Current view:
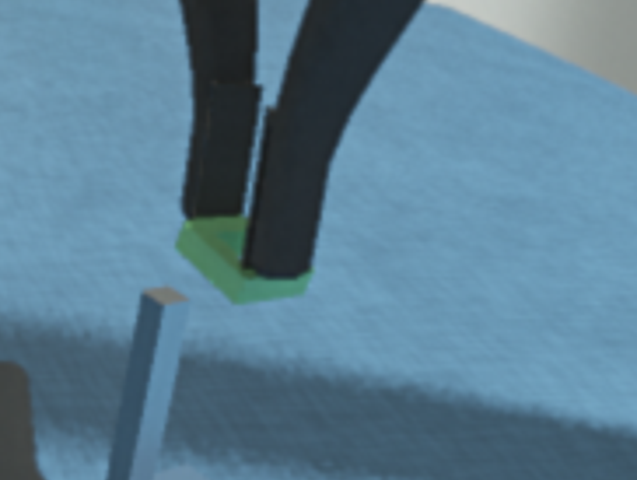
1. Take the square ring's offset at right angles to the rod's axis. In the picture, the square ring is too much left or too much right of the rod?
Too much right
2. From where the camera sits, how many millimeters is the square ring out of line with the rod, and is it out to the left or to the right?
11 mm, to the right
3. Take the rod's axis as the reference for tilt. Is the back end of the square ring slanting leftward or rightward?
It slants rightward.
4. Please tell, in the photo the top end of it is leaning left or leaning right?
right
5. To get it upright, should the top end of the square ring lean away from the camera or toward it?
away
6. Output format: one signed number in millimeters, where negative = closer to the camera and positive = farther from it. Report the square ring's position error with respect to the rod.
-15
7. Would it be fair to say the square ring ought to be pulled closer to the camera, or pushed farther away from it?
pushed
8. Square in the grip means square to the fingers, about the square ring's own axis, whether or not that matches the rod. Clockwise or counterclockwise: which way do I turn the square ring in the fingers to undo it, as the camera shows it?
clockwise
